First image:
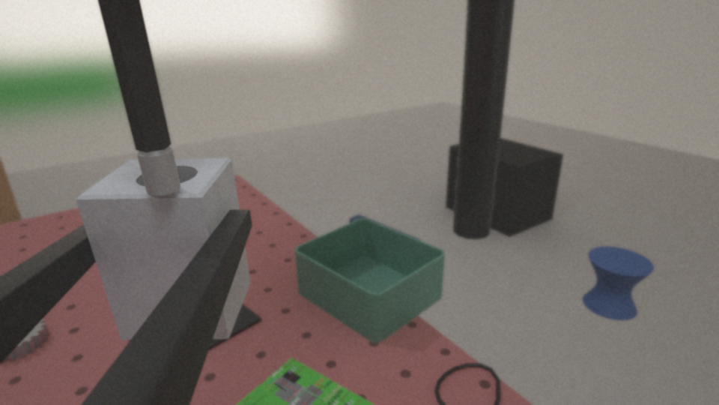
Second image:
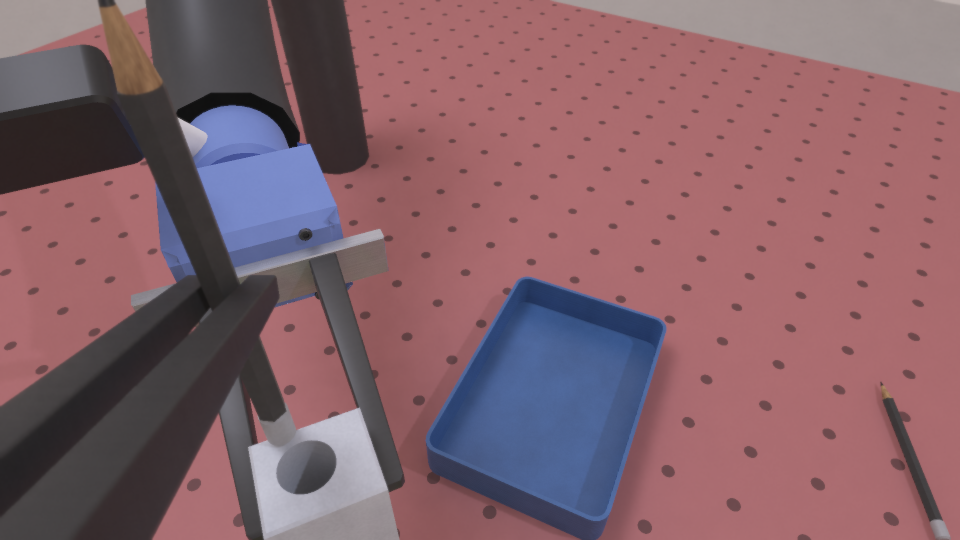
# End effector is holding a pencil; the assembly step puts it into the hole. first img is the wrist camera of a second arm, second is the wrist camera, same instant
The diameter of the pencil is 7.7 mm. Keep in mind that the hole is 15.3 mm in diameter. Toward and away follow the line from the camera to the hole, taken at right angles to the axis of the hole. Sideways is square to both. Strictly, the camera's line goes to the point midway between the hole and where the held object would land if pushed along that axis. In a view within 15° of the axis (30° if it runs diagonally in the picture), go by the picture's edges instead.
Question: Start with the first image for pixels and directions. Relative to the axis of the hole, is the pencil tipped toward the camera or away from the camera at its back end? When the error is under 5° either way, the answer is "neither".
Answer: neither
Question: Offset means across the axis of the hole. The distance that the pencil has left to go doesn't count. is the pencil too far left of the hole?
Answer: yes
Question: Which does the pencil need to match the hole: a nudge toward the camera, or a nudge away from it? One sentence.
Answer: It needs a nudge away from the camera.
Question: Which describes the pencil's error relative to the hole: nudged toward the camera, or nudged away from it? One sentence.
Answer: It's nudged toward the camera.
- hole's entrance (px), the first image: [167, 175]
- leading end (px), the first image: [164, 193]
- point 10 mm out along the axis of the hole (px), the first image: [159, 139]
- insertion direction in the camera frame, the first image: [0.02, 0.90, 0.43]
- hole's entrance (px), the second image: [306, 466]
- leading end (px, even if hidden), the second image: [282, 435]
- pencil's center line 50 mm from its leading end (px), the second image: [229, 305]
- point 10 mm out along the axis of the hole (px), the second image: [298, 445]
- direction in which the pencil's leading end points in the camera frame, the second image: [0.00, 0.74, 0.67]
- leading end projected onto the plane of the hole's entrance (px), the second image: [282, 435]
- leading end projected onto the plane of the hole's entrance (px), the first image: [164, 193]
